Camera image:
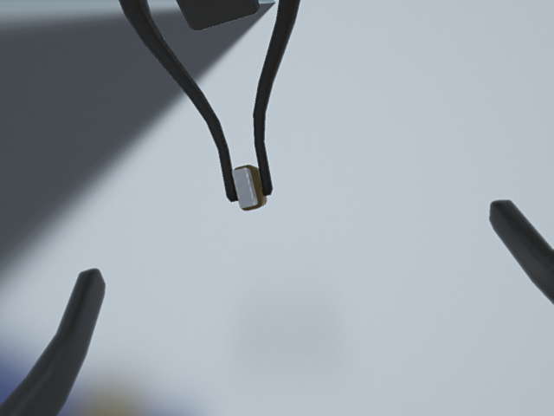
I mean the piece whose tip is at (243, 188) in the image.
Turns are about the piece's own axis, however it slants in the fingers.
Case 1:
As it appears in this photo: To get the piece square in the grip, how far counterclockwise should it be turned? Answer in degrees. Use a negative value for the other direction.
-3

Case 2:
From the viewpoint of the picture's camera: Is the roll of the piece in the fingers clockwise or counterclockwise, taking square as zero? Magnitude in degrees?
3° counterclockwise
